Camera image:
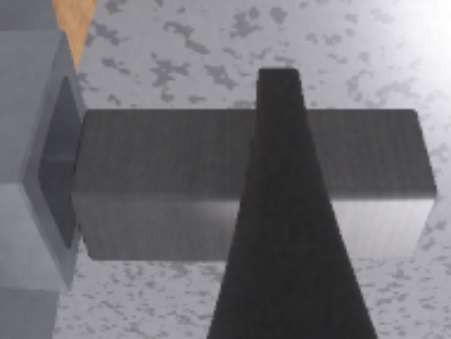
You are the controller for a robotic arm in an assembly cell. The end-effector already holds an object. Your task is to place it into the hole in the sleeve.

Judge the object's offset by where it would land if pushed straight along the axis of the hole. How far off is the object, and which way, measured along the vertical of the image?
3 mm toward the bottom

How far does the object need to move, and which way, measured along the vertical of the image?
3 mm toward the top

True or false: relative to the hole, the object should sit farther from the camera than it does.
False

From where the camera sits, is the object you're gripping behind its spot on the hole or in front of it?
Behind

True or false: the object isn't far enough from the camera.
False

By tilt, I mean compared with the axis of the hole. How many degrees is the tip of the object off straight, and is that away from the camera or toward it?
2°, toward the camera

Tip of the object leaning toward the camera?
Yes
